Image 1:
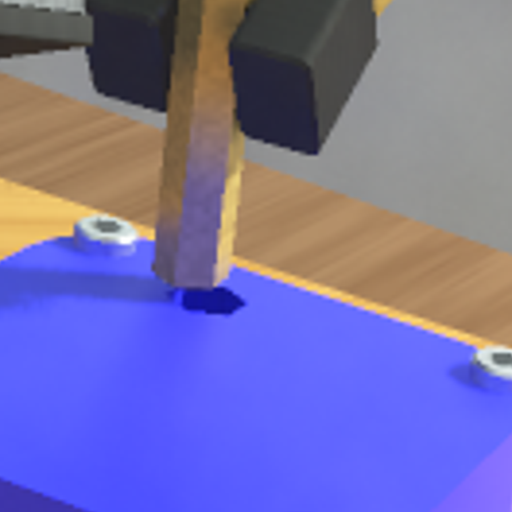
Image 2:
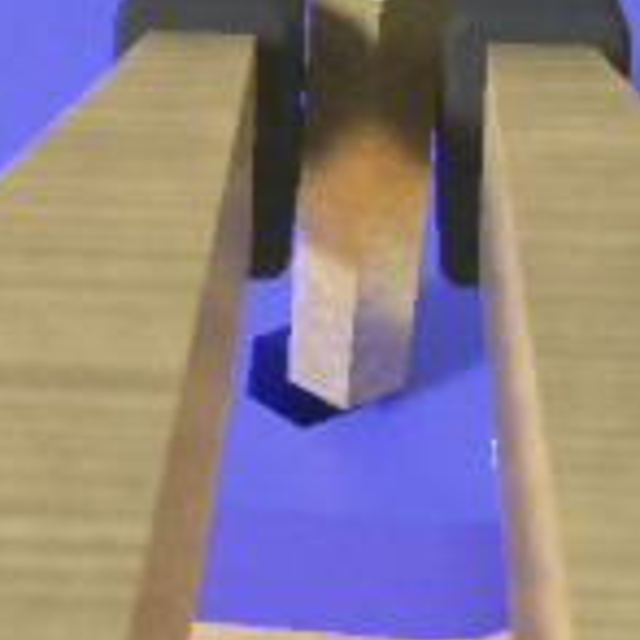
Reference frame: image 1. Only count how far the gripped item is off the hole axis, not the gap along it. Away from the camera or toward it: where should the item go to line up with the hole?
Toward it
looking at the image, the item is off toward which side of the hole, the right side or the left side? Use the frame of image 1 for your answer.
the left side
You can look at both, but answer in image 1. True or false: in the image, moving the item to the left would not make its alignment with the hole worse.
False
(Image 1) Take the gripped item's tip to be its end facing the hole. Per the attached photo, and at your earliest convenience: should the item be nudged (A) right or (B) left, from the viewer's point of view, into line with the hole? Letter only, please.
A
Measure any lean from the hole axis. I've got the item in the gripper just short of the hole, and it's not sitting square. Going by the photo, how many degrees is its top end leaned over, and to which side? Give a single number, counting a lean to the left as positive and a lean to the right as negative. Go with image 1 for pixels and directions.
2°
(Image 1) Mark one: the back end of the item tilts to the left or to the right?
left
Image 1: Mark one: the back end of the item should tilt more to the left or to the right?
right
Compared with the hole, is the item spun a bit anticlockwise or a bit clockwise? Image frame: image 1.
anticlockwise
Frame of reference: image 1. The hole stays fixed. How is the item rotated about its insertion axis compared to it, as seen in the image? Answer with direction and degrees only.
counterclockwise 3 degrees
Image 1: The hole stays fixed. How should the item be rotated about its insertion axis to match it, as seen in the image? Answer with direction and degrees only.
clockwise 3 degrees
